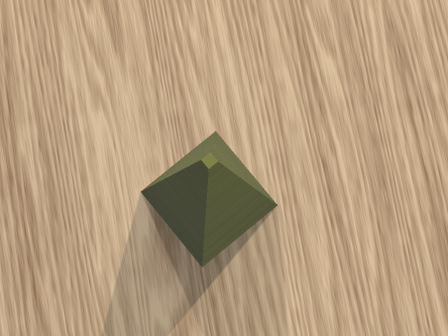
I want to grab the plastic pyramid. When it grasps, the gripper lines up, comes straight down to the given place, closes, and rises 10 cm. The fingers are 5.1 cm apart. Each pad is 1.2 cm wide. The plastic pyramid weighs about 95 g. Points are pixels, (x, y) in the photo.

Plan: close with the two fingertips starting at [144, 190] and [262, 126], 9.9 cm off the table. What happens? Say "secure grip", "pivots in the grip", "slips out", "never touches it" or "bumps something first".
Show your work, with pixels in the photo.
Way in: clear.
The fingers overlap it by 2.2 cm from their tips.
Width at the pads: 1.3 cm
Once gripped, the pads press on it about 15° from head-on.
Weight: about 95 g
Center of mass: [209, 190], 0.3 cm horizontally from the middle of where it's gripped
The pads can hold that.
Answer: secure grip
